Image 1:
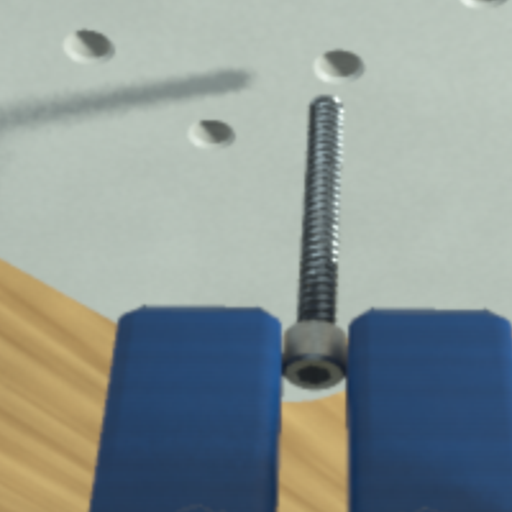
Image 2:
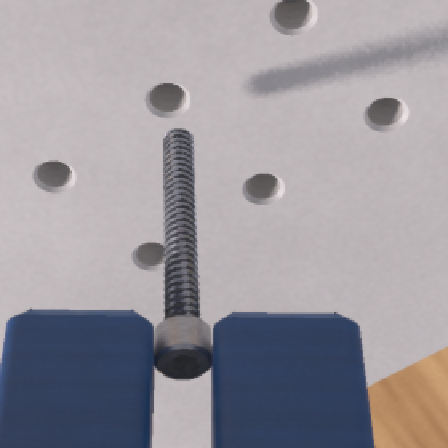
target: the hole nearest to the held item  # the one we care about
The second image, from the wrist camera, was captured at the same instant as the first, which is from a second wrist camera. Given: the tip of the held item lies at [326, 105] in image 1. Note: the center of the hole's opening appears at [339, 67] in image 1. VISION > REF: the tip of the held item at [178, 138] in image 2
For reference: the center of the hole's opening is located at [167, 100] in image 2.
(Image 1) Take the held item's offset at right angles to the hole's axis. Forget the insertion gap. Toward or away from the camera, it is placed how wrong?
Too much toward the camera

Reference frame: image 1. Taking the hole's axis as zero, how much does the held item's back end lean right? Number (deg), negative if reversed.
-1

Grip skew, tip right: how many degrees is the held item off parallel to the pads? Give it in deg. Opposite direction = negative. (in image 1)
2

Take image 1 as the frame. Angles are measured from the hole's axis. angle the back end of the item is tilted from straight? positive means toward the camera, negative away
+3°

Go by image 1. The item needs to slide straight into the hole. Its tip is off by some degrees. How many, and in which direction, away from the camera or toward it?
3 degrees, away from the camera.
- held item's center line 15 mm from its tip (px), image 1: [319, 248]
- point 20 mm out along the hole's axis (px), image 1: [334, 261]
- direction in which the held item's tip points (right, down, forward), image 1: [0.04, -0.70, 0.71]
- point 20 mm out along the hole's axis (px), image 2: [167, 245]
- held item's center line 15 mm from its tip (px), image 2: [181, 257]
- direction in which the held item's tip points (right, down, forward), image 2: [-0.02, -0.64, 0.77]
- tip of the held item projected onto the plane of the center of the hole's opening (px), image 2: [178, 106]
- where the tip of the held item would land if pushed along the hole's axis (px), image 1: [327, 61]
